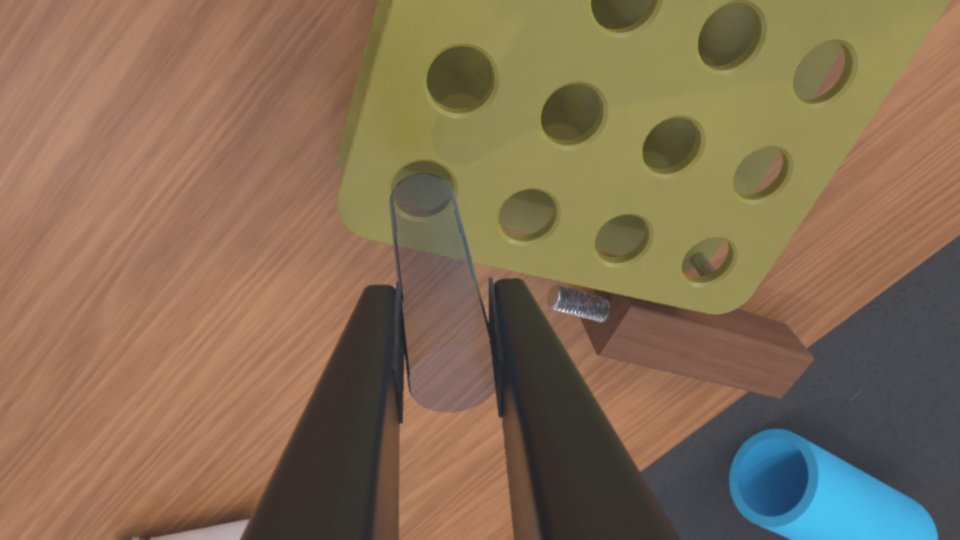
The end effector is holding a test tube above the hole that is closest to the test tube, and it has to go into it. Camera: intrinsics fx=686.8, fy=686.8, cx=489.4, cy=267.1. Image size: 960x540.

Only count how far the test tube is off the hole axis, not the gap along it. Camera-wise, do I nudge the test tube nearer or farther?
farther
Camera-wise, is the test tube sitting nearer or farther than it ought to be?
nearer
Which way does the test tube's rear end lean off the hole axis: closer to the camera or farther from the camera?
Farther
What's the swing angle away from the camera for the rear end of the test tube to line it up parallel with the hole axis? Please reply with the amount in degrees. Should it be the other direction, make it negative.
-2
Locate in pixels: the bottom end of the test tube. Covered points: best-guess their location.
(422, 200)
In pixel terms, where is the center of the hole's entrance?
(423, 191)
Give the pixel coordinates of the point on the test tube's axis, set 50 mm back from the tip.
(452, 364)
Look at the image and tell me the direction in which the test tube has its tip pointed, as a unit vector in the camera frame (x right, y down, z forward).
[-0.17, -0.59, 0.79]
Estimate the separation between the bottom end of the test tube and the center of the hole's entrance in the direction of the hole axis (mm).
17.3 mm
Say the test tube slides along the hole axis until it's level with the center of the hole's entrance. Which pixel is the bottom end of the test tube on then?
(415, 165)
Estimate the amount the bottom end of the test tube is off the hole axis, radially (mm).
7.1 mm
